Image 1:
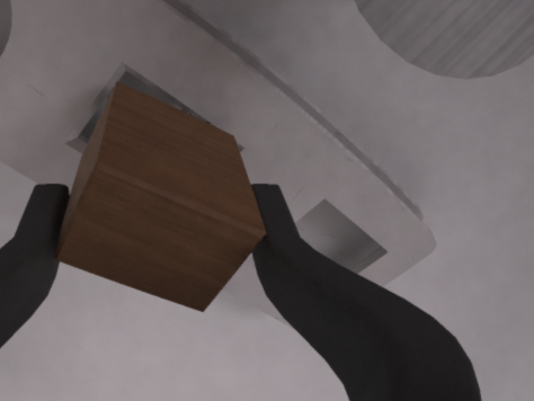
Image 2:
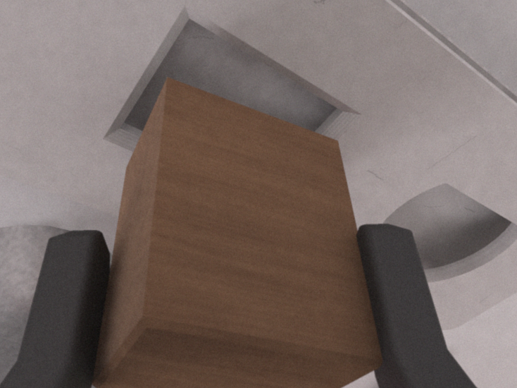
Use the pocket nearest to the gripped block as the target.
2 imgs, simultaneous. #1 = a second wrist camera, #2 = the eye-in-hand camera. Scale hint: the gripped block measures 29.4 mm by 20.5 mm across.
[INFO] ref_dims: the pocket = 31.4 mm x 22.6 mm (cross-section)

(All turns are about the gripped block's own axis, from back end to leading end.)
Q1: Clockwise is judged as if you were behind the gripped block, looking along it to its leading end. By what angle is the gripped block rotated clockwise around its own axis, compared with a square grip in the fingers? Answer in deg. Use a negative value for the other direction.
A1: 26
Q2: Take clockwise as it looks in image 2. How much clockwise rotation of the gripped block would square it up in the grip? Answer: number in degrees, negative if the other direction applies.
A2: -26
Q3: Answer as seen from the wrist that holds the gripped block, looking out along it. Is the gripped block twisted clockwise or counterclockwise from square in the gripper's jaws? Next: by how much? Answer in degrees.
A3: Clockwise, 26°
